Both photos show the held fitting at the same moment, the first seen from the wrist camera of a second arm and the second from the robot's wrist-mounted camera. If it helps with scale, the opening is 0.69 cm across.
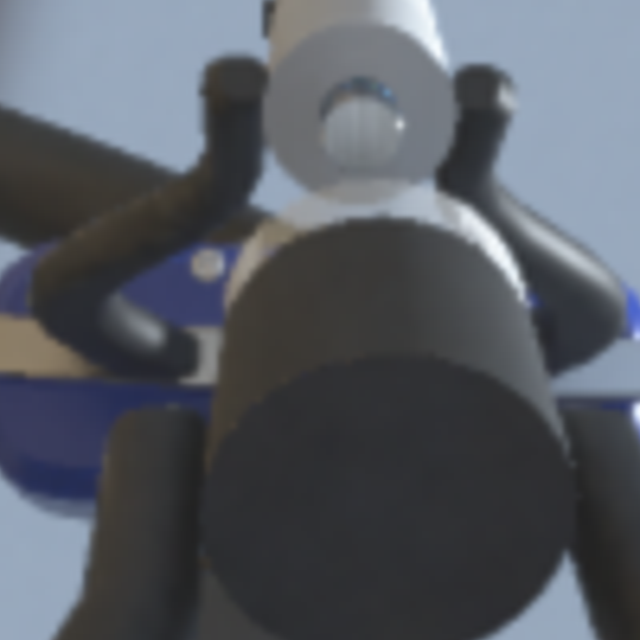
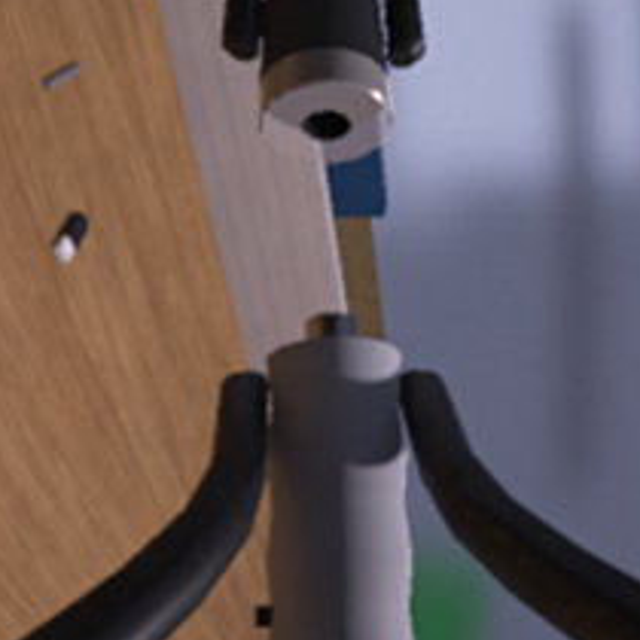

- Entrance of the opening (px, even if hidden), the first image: [373, 316]
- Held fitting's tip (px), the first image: [361, 135]
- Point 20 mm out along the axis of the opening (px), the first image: [364, 202]
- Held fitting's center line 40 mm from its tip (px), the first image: [350, 9]
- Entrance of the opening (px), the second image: [326, 126]
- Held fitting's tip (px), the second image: [331, 321]
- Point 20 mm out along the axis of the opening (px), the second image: [331, 251]
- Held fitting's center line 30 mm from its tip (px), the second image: [338, 563]
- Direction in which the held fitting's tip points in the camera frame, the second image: [0.00, -0.82, 0.57]
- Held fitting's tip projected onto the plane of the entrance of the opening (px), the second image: [324, 136]
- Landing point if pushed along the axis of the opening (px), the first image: [374, 283]
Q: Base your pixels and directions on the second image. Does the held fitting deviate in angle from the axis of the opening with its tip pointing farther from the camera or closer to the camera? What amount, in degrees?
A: 0°
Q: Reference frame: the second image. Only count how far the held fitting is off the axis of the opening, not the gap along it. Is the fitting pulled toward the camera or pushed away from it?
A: pushed
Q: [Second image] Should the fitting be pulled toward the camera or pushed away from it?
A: pulled
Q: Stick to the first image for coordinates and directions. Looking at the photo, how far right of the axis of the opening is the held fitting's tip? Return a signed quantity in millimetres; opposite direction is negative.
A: 0.2
